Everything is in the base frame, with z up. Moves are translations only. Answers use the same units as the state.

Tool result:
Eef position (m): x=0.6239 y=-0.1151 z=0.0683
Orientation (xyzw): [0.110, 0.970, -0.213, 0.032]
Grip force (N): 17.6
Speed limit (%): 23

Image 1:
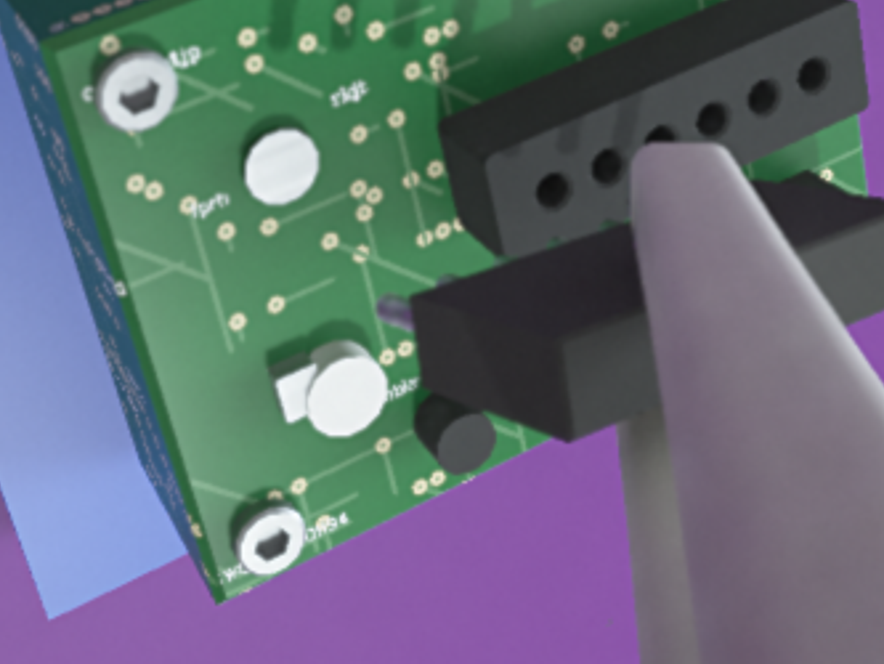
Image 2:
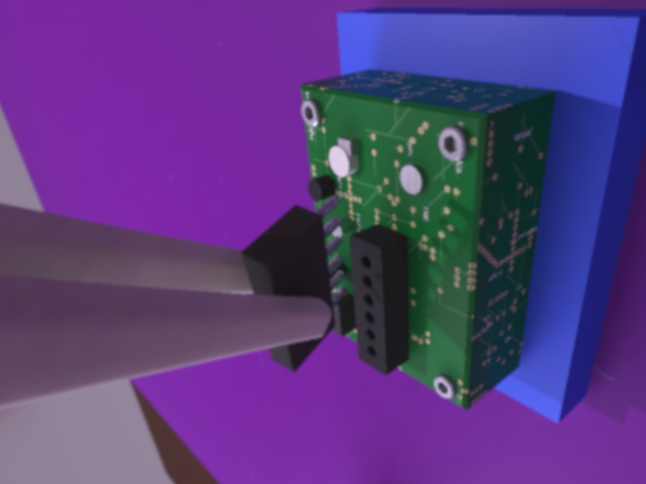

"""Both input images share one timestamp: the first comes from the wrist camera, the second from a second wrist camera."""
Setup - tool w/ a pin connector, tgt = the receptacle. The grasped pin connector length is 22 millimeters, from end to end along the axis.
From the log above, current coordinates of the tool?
x=0.6239 y=-0.1151 z=0.0683

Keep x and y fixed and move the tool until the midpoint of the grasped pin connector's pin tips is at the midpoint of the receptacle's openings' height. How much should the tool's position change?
x=0.0000 y=0.0000 z=-0.0076
